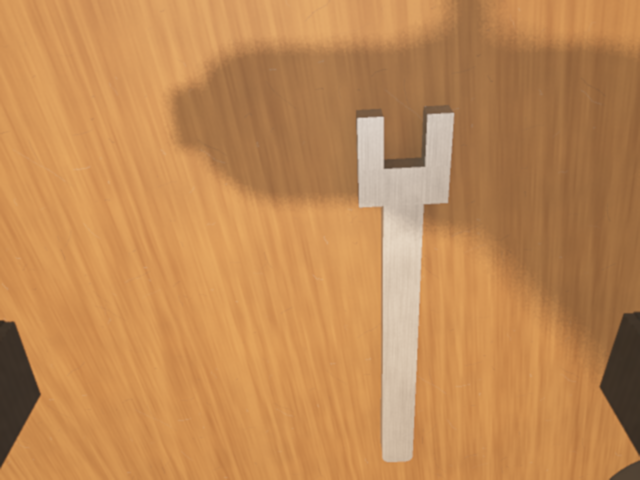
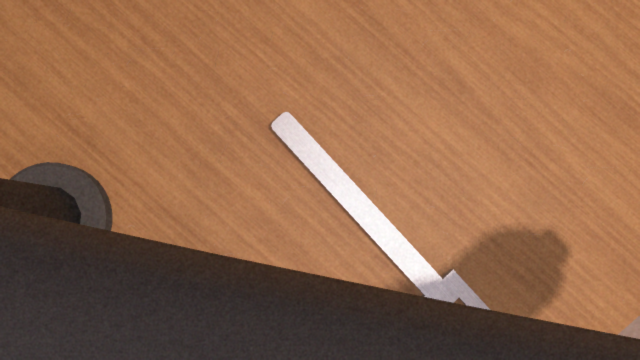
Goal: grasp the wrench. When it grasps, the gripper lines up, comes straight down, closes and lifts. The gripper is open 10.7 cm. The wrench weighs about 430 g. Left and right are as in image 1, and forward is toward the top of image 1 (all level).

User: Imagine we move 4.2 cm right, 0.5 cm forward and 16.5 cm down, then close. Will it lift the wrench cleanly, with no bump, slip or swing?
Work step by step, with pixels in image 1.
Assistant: Open fingertips: (289, 81) and (541, 78)
Their height above the table: 0.7 cm
Way in: clear.
Between the pads: nothing. They close 0.4 cm to the side of it.
Answer: No.
